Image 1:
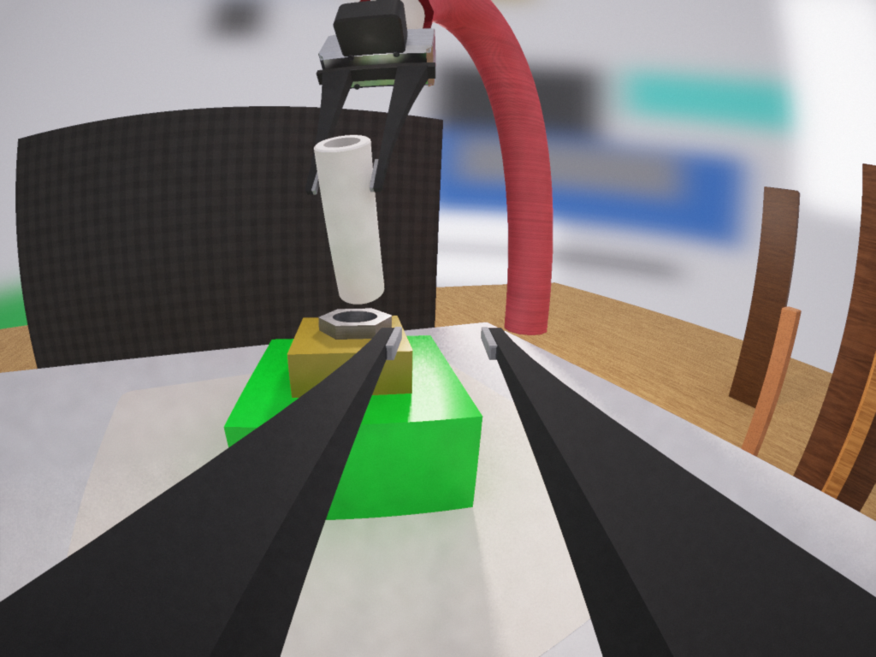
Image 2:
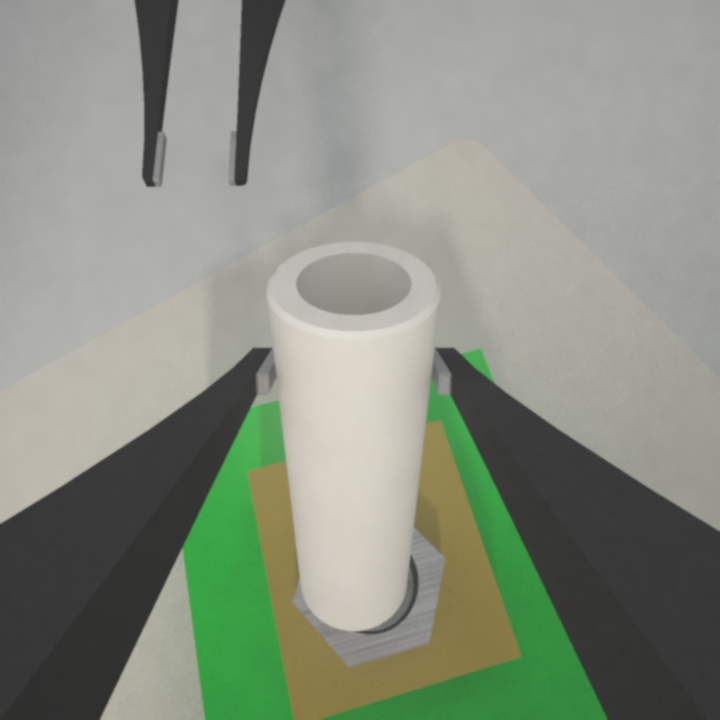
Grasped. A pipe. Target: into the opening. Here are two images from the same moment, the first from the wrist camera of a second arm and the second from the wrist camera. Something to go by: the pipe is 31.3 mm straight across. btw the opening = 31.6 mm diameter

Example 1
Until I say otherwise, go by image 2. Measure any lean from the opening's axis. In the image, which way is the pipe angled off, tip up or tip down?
Tip down
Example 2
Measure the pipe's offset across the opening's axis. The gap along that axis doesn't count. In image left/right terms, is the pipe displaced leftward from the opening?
Yes
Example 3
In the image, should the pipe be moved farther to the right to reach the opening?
Yes
